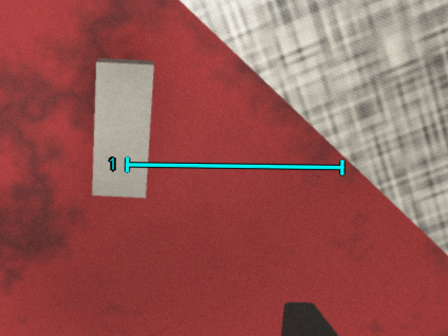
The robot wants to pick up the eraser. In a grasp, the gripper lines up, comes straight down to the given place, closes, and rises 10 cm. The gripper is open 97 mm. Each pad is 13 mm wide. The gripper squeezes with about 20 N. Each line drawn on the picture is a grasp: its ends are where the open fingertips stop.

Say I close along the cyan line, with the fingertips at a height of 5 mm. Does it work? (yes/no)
no
